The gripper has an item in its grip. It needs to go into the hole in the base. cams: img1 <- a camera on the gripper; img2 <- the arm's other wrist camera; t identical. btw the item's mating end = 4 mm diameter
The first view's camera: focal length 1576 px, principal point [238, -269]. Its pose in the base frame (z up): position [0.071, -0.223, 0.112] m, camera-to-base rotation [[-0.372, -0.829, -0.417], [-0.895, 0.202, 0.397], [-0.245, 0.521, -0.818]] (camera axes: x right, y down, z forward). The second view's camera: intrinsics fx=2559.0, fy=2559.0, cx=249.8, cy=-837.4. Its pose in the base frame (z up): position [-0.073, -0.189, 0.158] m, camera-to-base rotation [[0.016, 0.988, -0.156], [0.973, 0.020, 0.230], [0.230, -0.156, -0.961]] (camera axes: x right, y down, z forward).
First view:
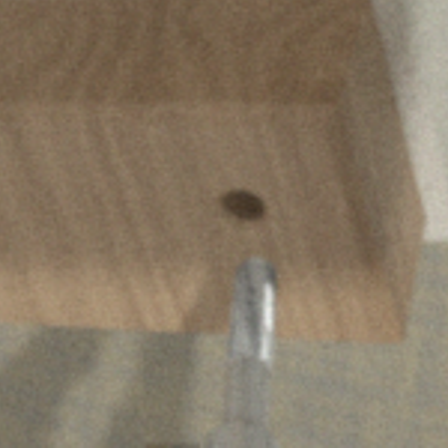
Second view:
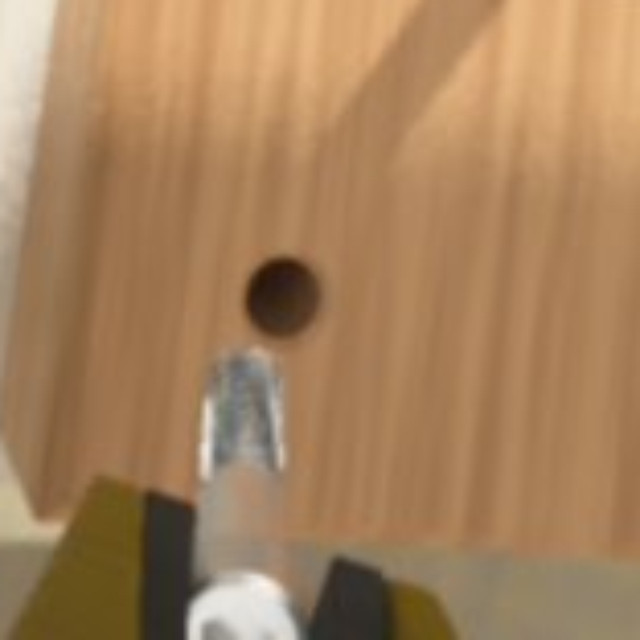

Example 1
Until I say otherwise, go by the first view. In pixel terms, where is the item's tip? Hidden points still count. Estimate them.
[256, 274]
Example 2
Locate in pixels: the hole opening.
[242, 209]
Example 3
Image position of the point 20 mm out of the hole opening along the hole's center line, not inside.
[187, 384]
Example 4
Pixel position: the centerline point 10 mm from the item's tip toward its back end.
[250, 351]
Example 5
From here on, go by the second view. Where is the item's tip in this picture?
[244, 382]
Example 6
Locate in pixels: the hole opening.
[284, 300]
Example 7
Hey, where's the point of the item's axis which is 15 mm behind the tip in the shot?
[239, 529]
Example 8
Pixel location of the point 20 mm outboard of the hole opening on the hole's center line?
[384, 412]
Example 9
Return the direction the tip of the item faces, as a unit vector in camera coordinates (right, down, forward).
[0.01, 0.02, 1.00]
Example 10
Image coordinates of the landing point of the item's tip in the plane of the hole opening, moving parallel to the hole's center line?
[206, 331]
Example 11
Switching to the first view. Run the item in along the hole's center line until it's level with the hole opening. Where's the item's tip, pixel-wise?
[279, 196]
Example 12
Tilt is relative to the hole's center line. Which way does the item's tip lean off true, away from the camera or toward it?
Away
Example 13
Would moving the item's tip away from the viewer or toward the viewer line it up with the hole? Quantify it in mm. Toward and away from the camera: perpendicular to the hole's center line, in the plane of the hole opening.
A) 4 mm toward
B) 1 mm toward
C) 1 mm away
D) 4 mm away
D
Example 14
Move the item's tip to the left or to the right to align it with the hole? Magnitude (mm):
3 mm left
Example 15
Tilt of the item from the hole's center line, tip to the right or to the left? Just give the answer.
left
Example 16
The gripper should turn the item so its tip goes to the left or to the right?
So the tip goes to the right.
